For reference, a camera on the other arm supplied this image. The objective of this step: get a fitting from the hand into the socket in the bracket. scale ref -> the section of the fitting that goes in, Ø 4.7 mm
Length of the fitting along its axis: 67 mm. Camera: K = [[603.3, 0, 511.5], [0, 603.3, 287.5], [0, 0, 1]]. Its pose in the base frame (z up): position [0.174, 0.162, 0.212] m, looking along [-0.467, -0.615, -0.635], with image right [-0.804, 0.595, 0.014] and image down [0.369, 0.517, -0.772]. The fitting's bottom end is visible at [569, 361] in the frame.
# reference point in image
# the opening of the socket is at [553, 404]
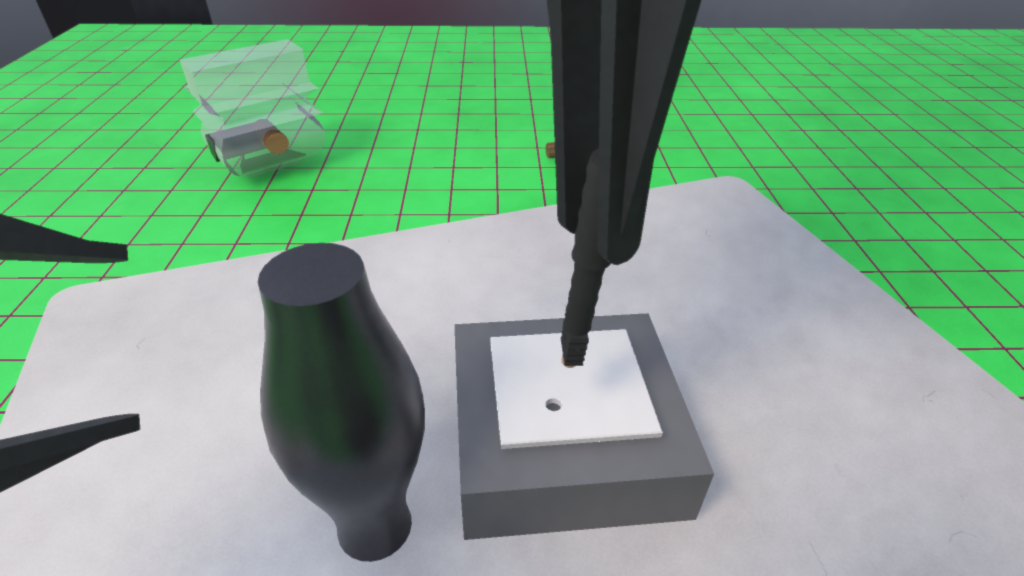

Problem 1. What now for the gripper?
Swing the fitting's top 3.6° left and 5.2° to the far side, pivoting on its lower end. Move the fitting 3.4 mm left and 2.6 mm to the far side. Then guide it straight in.
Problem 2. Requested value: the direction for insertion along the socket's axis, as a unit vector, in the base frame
[0.00, 0.00, -1.00]
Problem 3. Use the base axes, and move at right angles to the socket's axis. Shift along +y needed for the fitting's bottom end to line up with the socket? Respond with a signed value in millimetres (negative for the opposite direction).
-4.3
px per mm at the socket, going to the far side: 2.5
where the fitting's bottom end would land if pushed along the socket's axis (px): [563, 412]
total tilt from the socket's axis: 6.4°
